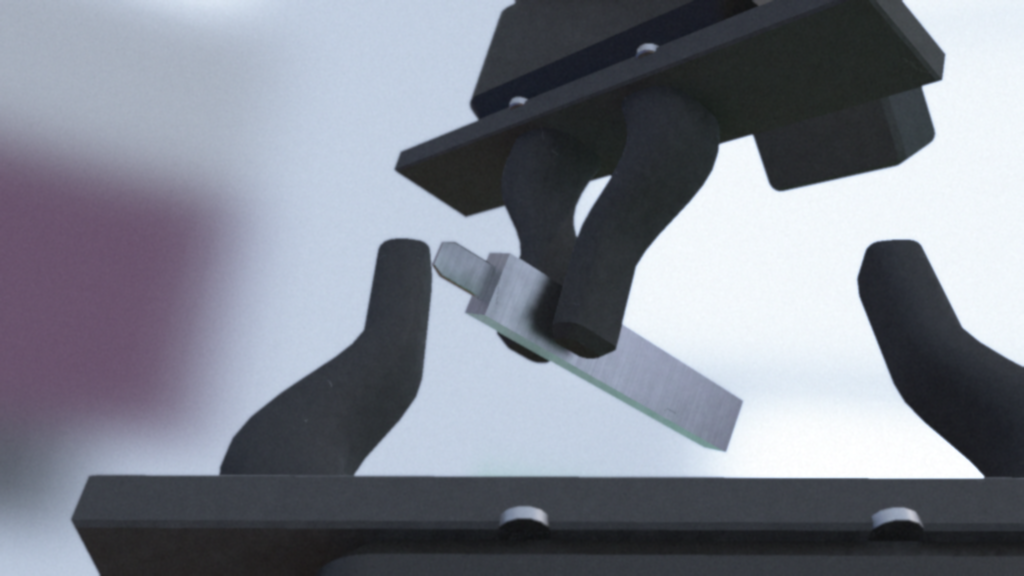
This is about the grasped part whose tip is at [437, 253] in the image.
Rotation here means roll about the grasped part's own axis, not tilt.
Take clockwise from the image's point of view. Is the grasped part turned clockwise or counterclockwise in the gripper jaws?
Clockwise

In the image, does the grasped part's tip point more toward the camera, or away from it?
Toward

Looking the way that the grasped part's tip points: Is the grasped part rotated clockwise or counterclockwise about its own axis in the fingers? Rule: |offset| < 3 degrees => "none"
Counterclockwise
